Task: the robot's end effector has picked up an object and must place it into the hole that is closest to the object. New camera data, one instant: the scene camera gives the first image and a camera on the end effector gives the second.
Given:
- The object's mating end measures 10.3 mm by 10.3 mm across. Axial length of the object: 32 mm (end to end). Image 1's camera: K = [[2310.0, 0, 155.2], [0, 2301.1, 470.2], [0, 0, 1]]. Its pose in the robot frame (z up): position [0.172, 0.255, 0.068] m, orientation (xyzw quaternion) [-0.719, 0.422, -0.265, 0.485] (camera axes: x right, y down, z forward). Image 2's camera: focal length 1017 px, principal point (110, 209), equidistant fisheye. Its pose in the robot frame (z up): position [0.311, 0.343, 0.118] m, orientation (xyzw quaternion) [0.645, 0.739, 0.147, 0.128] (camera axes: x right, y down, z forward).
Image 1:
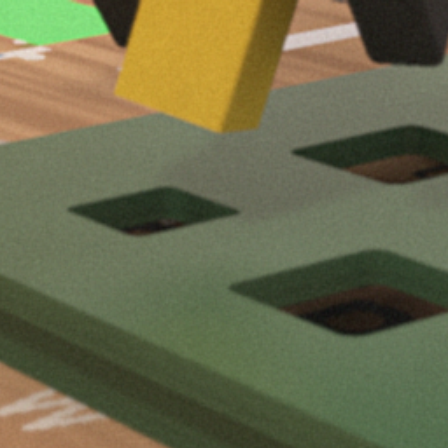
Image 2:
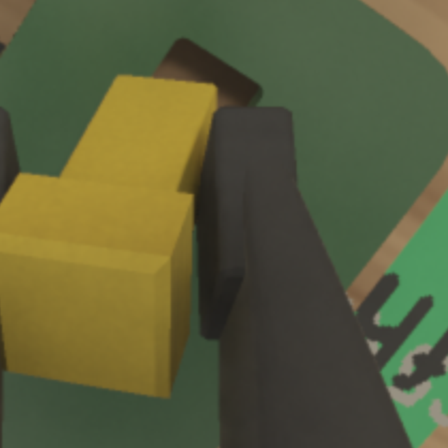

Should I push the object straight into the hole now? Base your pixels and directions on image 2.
Not yet. Tilt the object's rear end 17° right and 9° toward the camera, pivoting on its leading end. Roll it 32° clockwise, as seen from its rear end. Shift the object 3.5 mm right and 1.5 mm away from the camera. Then push it straight in.
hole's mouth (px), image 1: (153, 210)
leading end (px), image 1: (186, 111)
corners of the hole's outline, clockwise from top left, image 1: (61, 208), (168, 185), (245, 212), (136, 238)
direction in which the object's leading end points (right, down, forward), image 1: [-0.29, 0.91, 0.29]
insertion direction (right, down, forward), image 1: [0.03, 0.92, 0.39]
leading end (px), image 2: (165, 124)
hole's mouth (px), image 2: (194, 104)
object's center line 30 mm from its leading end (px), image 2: (83, 308)
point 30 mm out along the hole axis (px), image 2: (222, 206)
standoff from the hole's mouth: 9.4 mm
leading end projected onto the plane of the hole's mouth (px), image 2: (161, 98)
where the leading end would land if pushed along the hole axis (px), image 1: (189, 216)
